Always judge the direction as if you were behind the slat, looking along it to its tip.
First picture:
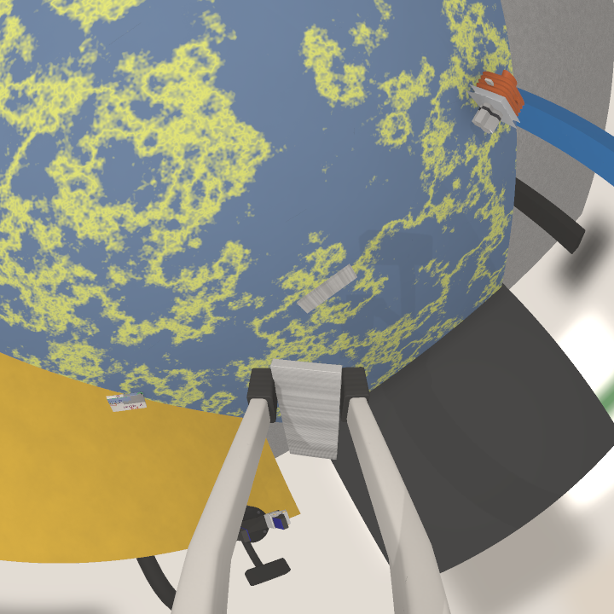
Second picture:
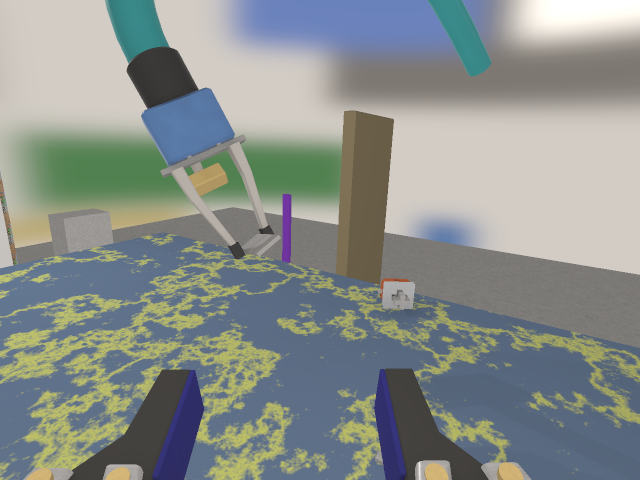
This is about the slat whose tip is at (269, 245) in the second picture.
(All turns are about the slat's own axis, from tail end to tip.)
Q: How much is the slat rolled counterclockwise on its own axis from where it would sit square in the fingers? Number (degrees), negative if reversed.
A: -11

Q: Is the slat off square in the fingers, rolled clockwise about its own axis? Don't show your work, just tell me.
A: Yes
